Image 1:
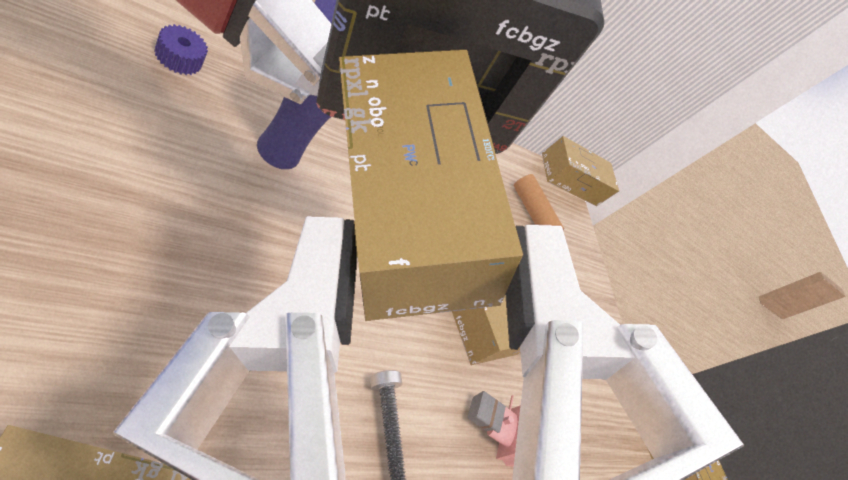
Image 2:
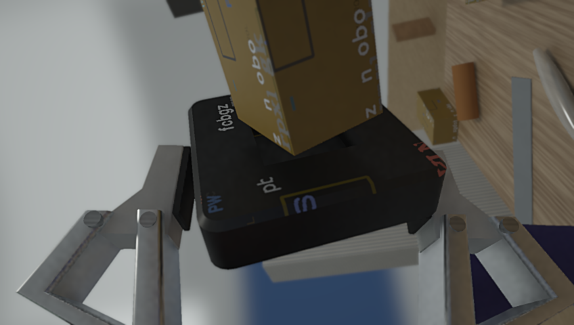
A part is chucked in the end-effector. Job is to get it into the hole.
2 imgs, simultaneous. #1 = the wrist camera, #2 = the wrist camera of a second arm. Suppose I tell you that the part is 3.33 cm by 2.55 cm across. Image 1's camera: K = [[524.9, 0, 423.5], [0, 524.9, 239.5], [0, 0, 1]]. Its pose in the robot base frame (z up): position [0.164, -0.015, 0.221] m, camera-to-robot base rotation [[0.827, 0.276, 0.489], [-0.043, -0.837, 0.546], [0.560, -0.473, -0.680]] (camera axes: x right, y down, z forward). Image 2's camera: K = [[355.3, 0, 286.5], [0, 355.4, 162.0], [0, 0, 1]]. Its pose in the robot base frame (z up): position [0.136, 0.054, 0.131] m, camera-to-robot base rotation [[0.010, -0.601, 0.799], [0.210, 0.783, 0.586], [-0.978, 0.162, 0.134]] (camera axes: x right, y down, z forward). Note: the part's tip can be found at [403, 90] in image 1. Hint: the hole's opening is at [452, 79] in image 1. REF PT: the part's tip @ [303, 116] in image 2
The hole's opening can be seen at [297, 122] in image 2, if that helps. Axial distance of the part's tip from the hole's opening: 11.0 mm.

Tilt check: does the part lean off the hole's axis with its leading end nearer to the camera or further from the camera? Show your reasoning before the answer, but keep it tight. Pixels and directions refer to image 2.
If it were straight, the part would be seen about 60° from end-on
It's seen about 67° from end-on
Its rear end leans 67 - 60 = 7° further from the camera, so its leading end points nearer to the camera
Final answer: Nearer

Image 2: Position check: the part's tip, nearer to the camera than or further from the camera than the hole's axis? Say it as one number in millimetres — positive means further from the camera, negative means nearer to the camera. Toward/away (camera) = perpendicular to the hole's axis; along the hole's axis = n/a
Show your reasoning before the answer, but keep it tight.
Image 2: leading end at [303, 116], hole at [297, 122]
Image 1: leading end at [403, 90], hole at [452, 79]
Let g be the gap along the axis, d the offset away from image 2's camera, and s the offset to the right in image 2
s ≈ 2.1 mm
In image 2 it looks 1.6 mm out along the axis: 0.86 g + 0.51 d - 0.01 s = 1.6
In image 1 it looks -13.8 mm across the axis (right is positive): 0.81 d - 0.58 s = -13.8
Solving: g = 11.1 mm, d = -15.5 mm
Final answer: -15.5

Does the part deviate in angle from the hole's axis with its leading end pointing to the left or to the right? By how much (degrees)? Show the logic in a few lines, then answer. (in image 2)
Leading end at [303, 116]
20 mm back along its center line: [287, 41]
If it were straight, that would be at [299, 41]
The difference has a component of 12.1 px to the left
At about 4.21 px/mm, that's 12.1 / 4.21 = 2.9 mm
Its rear end leans asin(2.9 / 20) = 8° that way, so its leading end points to the right
Final answer: 8° right

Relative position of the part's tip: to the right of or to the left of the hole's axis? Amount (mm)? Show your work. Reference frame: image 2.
Leading end at [303, 116], hole at [297, 122]
Gap along the axis ≈ 11.0 mm
Pushed straight in, it lands at [305, 149]
Its miss has a component of 6.8 px to the right
Scale that way ≈ 3.28 px/mm
Offset = 6.8 / 3.28 = 2.1 mm
Final answer: 2.1 mm right

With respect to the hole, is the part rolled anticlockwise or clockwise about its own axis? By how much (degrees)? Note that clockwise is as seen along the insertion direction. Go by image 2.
15° anticlockwise

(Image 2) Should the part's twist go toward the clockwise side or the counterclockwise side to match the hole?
clockwise
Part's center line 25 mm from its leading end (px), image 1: [415, 159]
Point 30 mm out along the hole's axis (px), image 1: [451, 161]
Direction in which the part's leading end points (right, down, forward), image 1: [-0.14, -0.85, 0.50]
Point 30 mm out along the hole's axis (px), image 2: [289, 27]
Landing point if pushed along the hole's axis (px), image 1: [404, 61]
